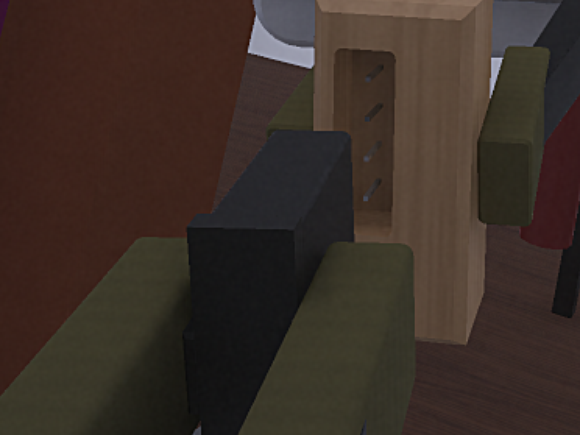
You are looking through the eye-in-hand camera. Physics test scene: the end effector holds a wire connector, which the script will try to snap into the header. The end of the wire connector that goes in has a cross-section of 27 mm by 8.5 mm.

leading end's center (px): [316, 244]
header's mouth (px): [363, 143]
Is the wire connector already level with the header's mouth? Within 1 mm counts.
no
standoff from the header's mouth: 29.4 mm
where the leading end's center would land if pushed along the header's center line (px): [395, 143]
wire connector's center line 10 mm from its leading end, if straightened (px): [276, 295]
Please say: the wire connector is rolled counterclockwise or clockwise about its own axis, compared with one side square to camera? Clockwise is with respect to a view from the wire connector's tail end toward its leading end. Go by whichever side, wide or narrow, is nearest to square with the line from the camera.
counterclockwise
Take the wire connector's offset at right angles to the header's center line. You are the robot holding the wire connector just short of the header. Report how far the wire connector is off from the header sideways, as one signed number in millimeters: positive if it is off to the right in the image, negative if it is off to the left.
+4.8 mm
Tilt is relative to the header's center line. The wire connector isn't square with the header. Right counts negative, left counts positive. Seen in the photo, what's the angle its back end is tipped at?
-5°
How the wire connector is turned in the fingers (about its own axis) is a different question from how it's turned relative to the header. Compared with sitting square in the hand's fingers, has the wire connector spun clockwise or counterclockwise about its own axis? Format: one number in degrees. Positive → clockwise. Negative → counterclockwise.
0
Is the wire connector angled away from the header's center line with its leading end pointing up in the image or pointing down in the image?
up
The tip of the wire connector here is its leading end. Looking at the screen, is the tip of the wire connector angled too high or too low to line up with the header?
Too high
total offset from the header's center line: 4.8 mm
